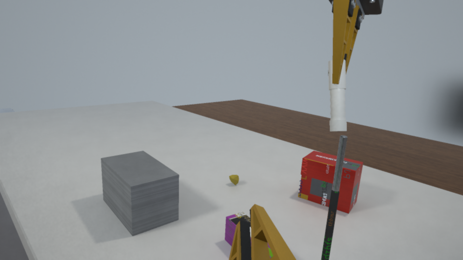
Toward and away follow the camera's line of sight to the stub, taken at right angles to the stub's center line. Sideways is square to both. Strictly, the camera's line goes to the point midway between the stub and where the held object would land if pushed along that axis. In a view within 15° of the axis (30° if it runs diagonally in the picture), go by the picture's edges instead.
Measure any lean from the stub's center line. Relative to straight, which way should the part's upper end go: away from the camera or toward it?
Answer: Its upper end should go toward the camera.
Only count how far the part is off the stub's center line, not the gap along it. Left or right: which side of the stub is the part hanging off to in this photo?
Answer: left
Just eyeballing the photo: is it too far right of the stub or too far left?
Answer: It's too far left.
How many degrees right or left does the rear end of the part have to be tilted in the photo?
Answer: 9° right.
